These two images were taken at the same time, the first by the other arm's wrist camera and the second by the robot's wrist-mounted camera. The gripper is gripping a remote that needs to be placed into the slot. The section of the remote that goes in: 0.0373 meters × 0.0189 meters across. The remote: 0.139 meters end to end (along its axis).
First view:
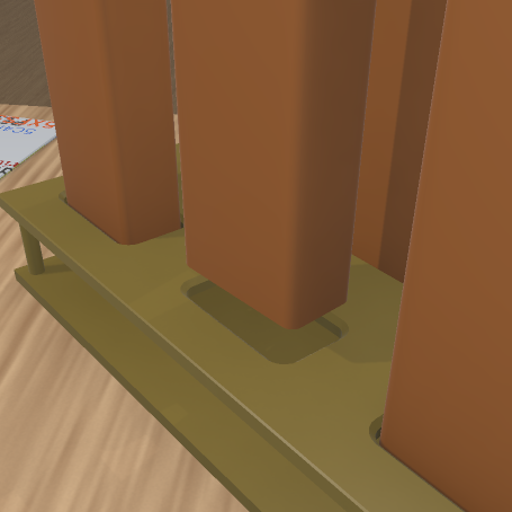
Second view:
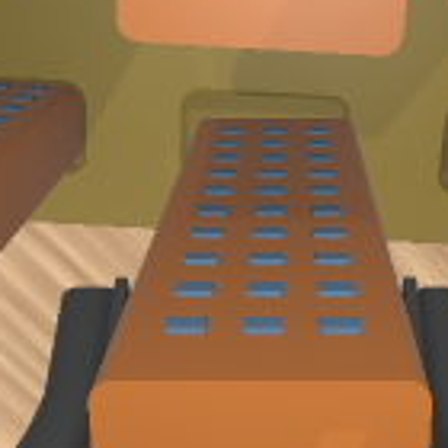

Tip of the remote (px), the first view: (264, 280)
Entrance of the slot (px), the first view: (261, 307)
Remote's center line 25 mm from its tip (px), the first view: (265, 178)
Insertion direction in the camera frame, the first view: [-0.03, 0.80, 0.60]
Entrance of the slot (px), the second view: (264, 139)
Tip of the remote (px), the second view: (275, 156)
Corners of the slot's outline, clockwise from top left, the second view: (186, 93), (346, 102), (339, 183), (185, 175)
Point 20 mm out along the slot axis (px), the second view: (262, 158)
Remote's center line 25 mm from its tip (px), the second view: (274, 184)
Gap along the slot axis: 10.0 mm
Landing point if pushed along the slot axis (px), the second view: (275, 147)
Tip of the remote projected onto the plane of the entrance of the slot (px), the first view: (263, 315)

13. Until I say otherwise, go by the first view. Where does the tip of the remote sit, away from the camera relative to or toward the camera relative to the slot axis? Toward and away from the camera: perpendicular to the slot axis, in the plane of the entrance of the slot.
Toward

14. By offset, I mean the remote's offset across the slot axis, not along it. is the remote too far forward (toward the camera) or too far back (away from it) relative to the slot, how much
too far forward, 3.4 mm

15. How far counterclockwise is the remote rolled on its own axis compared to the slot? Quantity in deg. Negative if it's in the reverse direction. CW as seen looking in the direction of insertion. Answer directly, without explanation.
3
